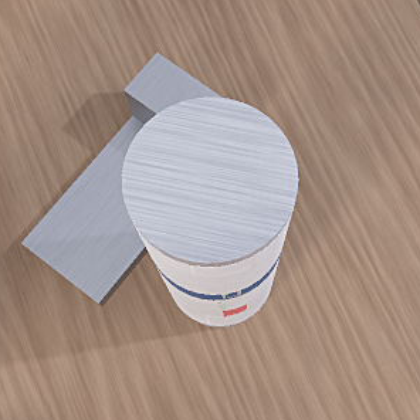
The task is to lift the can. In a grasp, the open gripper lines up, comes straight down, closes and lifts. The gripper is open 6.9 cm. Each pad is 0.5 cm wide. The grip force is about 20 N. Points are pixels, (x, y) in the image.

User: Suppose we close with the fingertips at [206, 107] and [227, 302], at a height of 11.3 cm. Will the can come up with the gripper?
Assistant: Yes.
